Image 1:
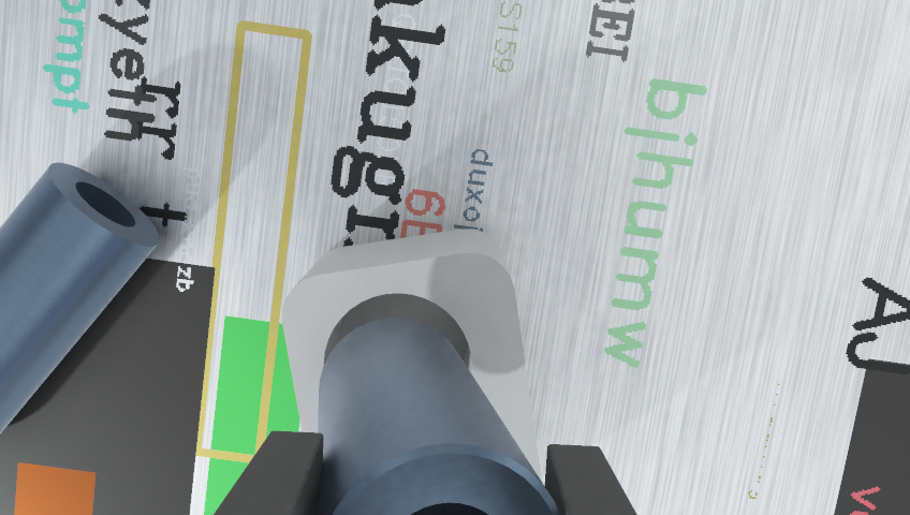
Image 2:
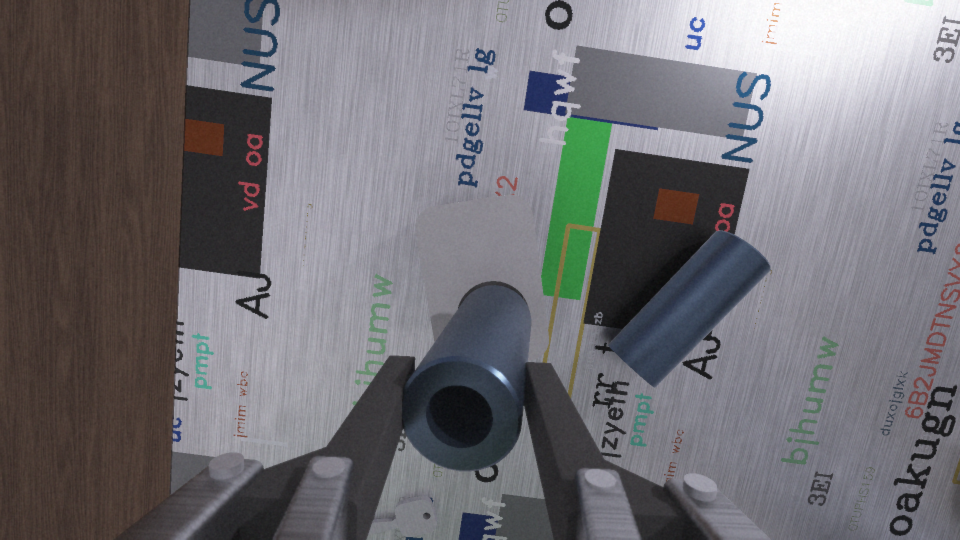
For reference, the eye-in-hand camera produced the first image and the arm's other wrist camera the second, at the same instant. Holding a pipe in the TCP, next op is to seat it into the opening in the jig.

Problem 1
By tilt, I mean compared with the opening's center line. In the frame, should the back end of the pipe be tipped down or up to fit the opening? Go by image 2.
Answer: up
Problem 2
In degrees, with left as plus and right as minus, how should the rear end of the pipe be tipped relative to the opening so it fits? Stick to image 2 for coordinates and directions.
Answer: -8°
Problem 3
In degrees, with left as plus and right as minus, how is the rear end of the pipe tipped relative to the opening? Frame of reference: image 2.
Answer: +8°
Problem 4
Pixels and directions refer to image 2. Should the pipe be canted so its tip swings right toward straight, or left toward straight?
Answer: Left
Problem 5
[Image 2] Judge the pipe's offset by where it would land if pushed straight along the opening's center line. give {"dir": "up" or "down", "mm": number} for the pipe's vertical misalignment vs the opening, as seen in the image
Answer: {"dir": "up", "mm": 2}
